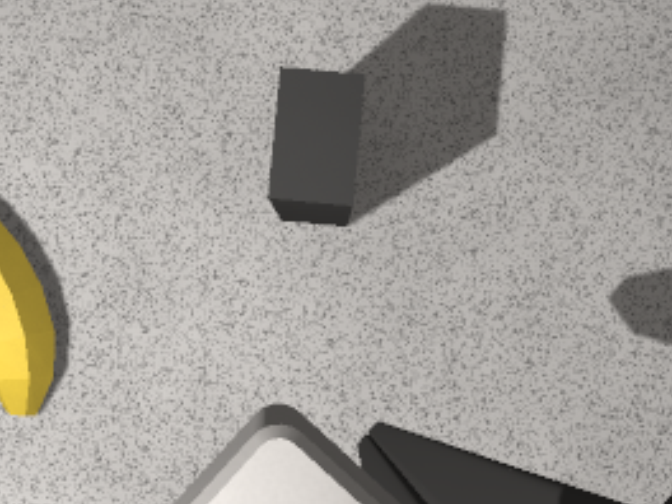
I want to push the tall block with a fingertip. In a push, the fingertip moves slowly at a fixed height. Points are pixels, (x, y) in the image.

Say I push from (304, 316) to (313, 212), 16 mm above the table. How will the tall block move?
It slides along with almost no turn.
